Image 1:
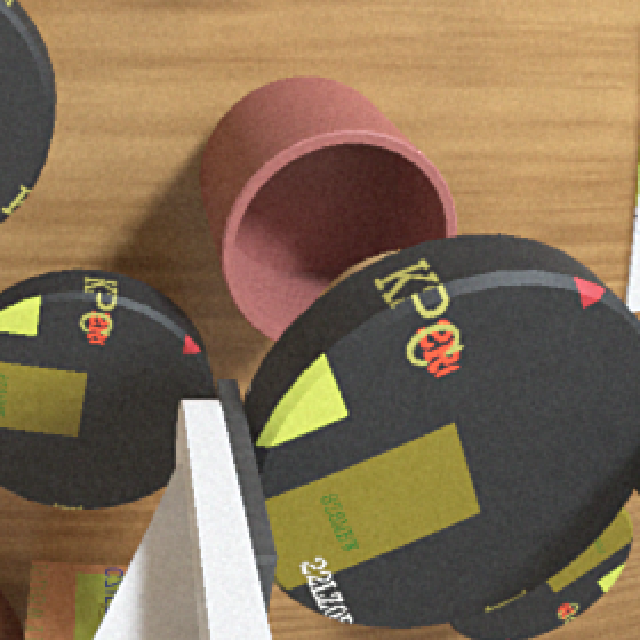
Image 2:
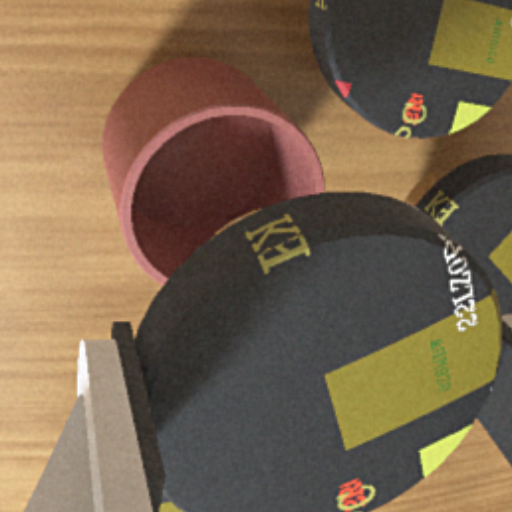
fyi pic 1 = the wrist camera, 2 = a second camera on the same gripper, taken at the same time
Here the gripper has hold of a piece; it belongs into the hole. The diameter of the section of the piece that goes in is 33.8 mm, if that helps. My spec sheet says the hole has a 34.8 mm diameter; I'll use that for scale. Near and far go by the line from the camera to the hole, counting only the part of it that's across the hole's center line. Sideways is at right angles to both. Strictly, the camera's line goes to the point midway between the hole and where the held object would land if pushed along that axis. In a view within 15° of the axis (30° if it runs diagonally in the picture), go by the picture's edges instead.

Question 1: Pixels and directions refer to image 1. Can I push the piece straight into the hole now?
Yes. It's lined up and straight, so push it straight in.
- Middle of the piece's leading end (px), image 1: [396, 344]
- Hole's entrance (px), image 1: [343, 248]
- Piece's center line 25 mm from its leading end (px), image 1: [461, 462]
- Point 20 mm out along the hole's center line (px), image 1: [377, 309]
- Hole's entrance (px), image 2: [225, 206]
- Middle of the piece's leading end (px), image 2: [271, 288]
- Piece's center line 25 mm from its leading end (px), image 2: [325, 390]
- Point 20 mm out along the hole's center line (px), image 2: [255, 259]
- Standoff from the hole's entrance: 29.3 mm
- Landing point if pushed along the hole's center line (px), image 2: [226, 206]
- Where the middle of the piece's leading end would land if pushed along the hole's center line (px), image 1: [343, 249]
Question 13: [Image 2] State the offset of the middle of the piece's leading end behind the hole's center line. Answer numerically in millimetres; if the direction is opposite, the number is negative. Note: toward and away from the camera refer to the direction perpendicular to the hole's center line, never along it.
-0.1
